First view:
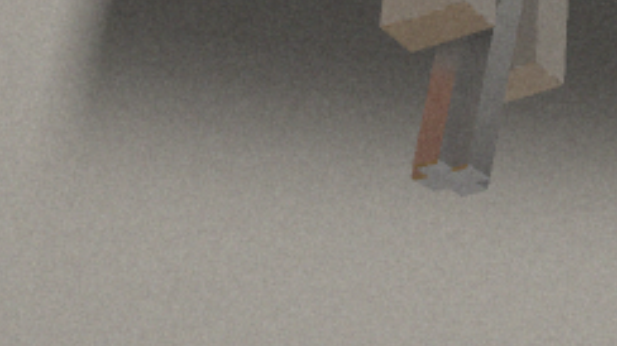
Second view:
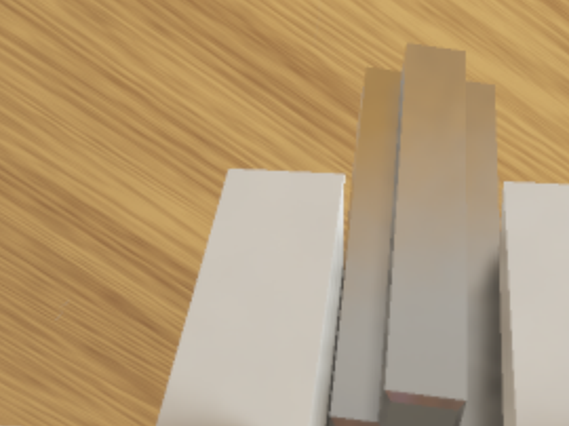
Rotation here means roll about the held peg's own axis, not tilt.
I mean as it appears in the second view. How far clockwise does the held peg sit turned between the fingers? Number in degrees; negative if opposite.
7

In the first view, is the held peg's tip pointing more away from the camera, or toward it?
toward

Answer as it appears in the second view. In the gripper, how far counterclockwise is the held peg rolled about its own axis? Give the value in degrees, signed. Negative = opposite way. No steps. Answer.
-7

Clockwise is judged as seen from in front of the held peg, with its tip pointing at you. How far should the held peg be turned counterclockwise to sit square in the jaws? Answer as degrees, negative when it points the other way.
-7

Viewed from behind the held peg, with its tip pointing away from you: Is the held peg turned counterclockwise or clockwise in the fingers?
clockwise
